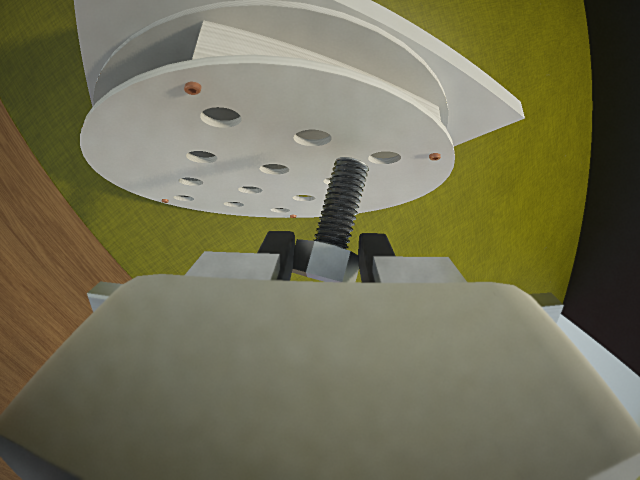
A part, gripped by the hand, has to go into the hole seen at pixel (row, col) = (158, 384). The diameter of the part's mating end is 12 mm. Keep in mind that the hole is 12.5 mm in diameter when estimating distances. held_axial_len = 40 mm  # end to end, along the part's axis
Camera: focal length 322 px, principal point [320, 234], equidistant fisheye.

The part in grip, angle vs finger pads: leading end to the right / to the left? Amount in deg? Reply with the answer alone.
14° right
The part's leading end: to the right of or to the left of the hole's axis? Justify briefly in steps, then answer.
Leading end at [352, 164], hole at [384, 158]
Gap along the axis ≈ 7.0 mm
Pushed straight in, it lands at [351, 145]
Its miss has a component of 32.3 px to the left
Scale that way ≈ 2.77 px/mm
Offset = 32.3 / 2.77 = 11.7 mm
So: Left
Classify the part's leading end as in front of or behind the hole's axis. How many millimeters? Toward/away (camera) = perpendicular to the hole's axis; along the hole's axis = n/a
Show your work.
Leading end at [352, 164], hole at [384, 158]
Gap along the axis ≈ 7.0 mm
Pushed straight in, it lands at [351, 145]
Its miss has a component of 13.8 px toward the viewer
Scale that way ≈ 1.11 px/mm
Offset = 13.8 / 1.11 = 12.4 mm
So: 12.4 mm in front
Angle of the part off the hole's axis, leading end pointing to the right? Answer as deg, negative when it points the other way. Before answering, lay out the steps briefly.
Leading end at [352, 164]
30 mm back along its center line: [329, 250]
If it were straight, that would be at [352, 253]
The difference has a component of 23.7 px to the left
At about 3.15 px/mm, that's 23.7 / 3.15 = 7.5 mm
Its tail end leans asin(7.5 / 30) = 14° that way, so its leading end points to the right
So: 14
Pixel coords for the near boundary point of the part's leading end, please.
[351, 157]
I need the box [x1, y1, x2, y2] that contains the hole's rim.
[368, 151, 401, 164]
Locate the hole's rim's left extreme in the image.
[368, 158]
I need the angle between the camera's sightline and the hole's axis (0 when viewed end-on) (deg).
67
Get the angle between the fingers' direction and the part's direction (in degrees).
62
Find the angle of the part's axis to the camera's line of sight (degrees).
69
